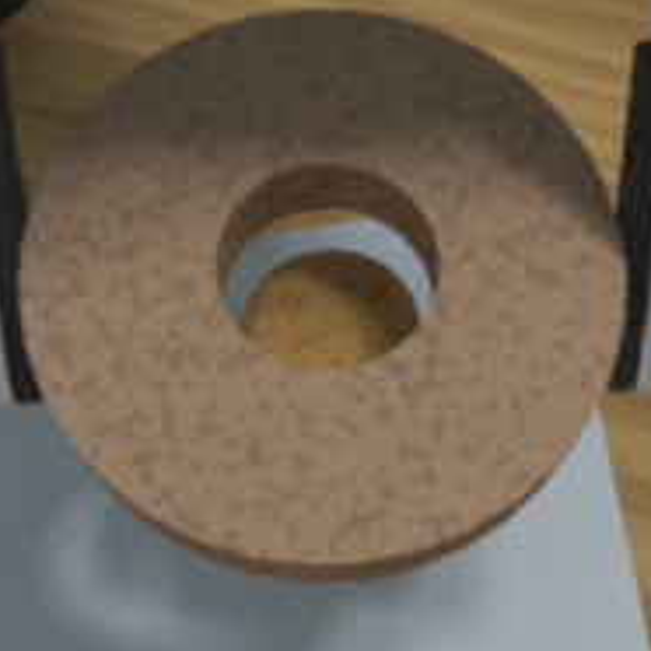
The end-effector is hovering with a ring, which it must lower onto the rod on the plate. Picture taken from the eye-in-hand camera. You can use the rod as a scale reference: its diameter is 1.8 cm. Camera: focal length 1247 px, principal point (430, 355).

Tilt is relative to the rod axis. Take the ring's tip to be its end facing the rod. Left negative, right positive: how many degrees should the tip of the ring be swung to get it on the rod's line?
6°

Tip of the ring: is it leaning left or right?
Left.

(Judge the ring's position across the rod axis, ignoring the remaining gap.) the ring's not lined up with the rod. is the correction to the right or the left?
to the left

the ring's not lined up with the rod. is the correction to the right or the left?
to the left
